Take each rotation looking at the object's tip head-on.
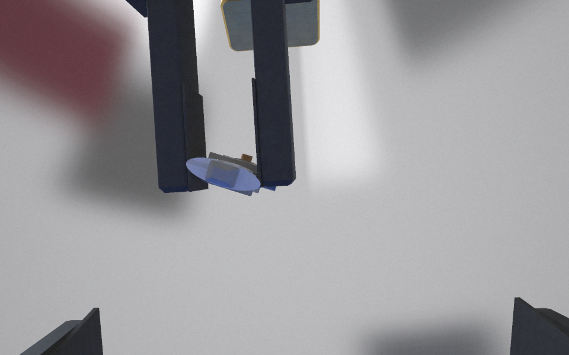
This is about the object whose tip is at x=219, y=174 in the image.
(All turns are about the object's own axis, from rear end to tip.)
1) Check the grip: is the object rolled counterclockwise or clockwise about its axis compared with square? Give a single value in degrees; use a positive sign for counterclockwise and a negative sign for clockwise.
-21
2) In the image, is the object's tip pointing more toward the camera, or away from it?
Toward
